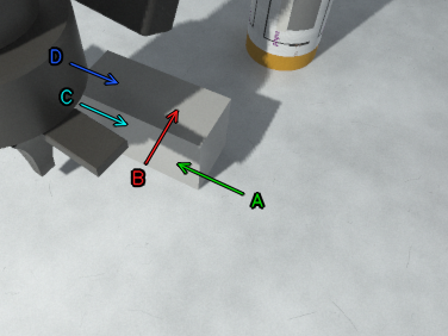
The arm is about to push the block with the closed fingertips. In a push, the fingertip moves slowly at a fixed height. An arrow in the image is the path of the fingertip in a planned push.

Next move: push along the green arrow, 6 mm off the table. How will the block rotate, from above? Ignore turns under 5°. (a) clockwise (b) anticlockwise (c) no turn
a

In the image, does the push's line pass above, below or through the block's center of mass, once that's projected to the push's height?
Below it

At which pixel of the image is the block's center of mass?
(152, 118)

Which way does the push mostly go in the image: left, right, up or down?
left

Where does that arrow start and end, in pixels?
From (242, 193) to (179, 164)
